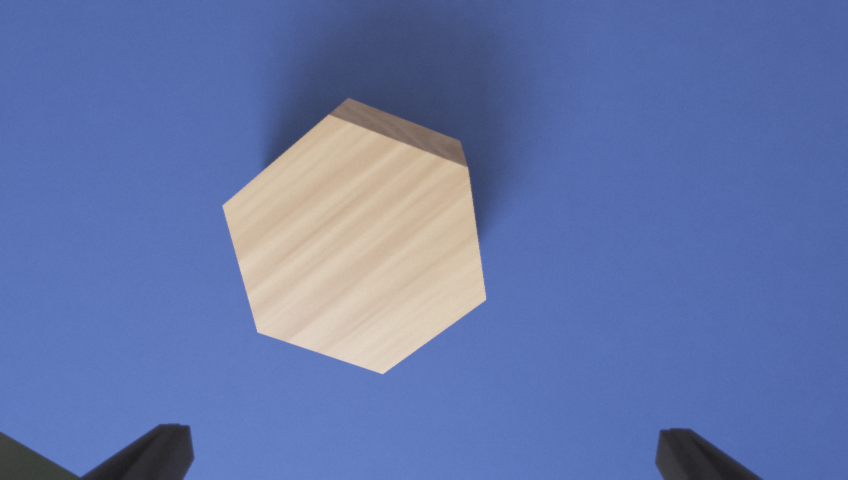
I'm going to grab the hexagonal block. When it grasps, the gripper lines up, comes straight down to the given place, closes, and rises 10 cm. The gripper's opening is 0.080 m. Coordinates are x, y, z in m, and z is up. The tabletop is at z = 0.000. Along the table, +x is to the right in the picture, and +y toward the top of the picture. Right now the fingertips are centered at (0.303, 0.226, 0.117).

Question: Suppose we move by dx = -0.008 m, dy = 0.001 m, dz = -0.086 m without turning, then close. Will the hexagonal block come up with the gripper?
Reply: No.
